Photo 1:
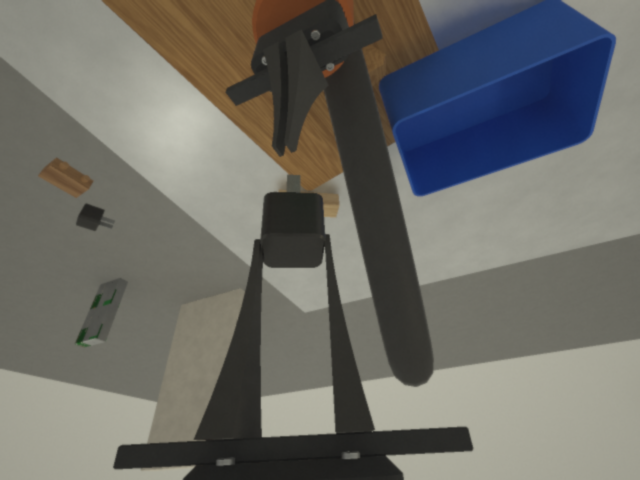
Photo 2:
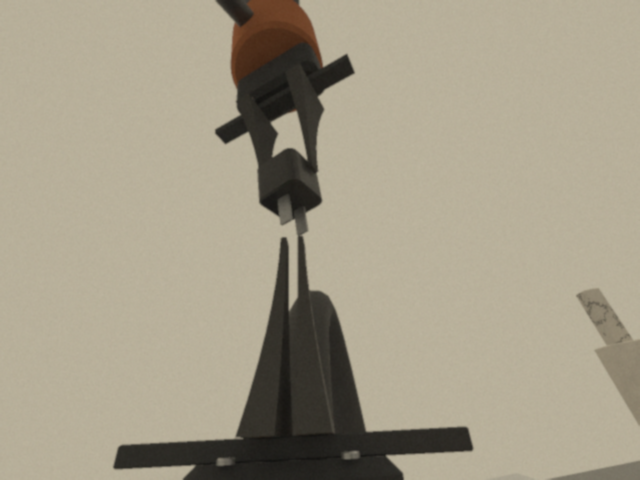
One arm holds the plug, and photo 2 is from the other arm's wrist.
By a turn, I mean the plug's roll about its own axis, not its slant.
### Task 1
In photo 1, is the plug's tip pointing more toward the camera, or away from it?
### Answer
Away

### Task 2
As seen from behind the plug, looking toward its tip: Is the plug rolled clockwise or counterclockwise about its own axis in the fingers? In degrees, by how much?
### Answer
Clockwise, 8 degrees

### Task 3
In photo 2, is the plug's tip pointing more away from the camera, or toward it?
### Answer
Toward
